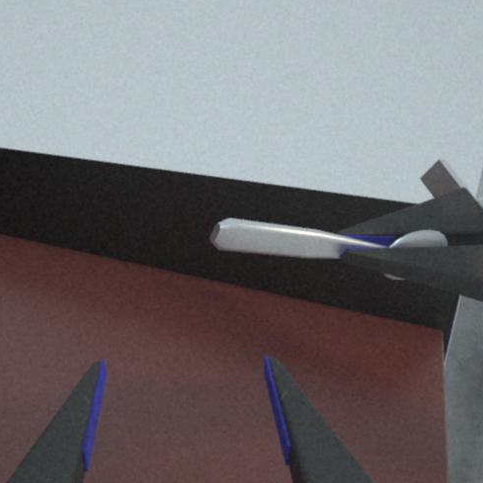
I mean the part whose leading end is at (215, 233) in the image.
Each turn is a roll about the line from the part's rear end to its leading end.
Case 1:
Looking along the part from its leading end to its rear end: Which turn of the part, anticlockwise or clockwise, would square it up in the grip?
Clockwise

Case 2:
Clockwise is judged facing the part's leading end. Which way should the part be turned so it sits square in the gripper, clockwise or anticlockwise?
Clockwise

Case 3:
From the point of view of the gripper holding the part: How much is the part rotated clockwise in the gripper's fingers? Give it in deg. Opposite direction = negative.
15.1
